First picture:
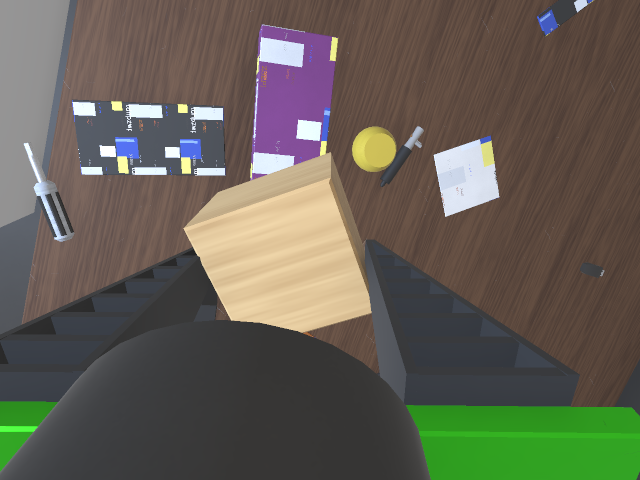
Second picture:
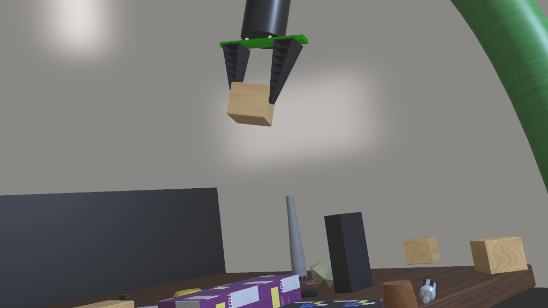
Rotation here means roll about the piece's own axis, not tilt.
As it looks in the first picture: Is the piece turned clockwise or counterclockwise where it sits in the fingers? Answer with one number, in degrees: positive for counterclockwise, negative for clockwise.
19
